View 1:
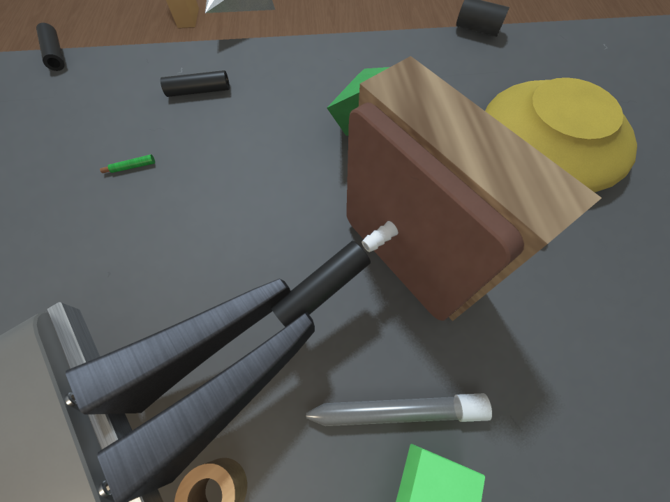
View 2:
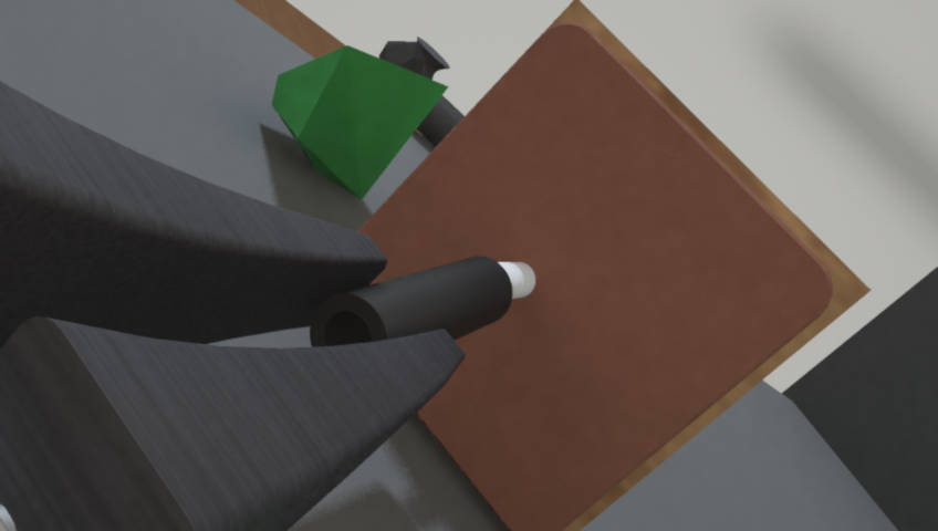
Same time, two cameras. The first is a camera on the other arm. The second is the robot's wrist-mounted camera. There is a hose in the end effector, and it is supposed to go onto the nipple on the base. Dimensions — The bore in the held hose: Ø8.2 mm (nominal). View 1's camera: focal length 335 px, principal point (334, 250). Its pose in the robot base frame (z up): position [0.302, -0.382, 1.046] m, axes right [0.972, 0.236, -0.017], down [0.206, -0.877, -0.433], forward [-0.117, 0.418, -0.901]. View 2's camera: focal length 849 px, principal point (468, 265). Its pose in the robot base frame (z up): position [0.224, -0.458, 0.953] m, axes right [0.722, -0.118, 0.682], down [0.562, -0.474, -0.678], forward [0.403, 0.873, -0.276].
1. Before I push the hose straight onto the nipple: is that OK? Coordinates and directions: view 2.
Not yet. Swing the hose's rear end 6.2° up in the image and 4.7° towards the camera, pivoting on its leading end. Shift the hose 1.4 mm up in the image and 1.5 mm towards the camera. Then slide it straight on.
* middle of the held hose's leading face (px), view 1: (361, 251)
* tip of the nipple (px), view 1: (366, 246)
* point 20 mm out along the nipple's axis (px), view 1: (331, 271)
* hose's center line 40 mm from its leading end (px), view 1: (293, 308)
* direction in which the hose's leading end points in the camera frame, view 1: [0.77, -0.63, 0.14]
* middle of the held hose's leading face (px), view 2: (481, 289)
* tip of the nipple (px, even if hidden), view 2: (493, 282)
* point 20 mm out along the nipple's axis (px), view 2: (454, 285)
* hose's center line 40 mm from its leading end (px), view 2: (373, 329)
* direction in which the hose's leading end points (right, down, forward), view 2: [0.43, -0.13, 0.89]
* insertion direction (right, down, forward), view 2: [0.37, -0.01, 0.93]
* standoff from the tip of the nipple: 2.8 mm
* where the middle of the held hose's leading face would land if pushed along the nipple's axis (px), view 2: (486, 289)
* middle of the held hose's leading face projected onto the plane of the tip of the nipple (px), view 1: (365, 248)
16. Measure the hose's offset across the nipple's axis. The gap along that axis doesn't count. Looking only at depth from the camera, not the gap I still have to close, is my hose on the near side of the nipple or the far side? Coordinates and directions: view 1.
It's on the far side.
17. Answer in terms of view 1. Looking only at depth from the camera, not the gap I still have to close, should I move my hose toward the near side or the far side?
Toward the near side.
